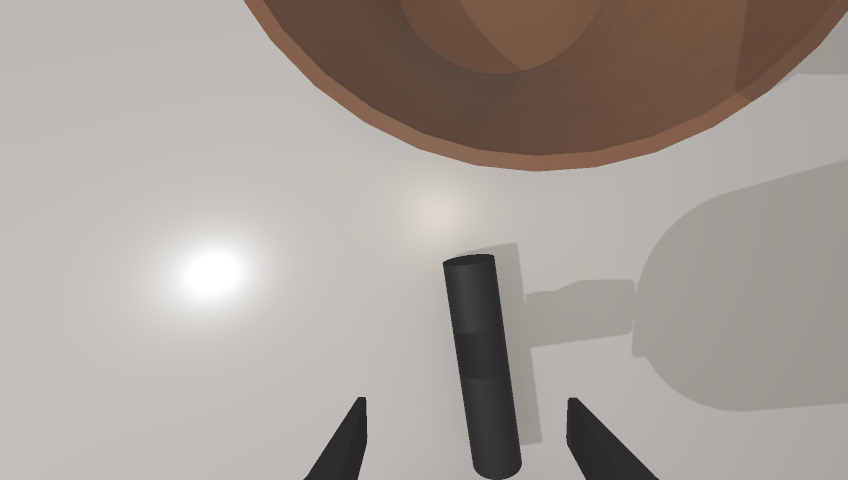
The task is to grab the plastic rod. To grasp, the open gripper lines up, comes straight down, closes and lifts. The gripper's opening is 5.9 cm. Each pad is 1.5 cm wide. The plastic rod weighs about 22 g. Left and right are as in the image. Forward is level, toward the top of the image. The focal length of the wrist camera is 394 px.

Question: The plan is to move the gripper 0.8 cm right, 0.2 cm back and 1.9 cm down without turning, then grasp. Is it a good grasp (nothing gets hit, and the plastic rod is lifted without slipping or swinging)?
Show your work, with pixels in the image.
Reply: Open fingertips: [400, 392] and [571, 392]
Their height above the table: 2.6 cm
Way in: clear.
Between the pads: nothing. They close 0.7 cm short of it.
Answer: No.
